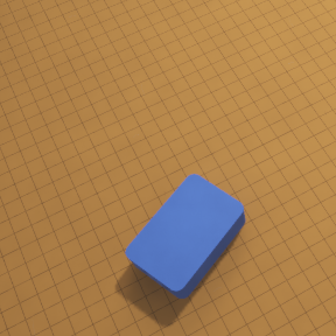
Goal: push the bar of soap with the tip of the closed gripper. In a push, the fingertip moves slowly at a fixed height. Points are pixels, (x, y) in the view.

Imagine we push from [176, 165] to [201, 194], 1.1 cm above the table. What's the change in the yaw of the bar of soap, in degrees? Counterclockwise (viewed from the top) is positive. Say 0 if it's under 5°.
-16
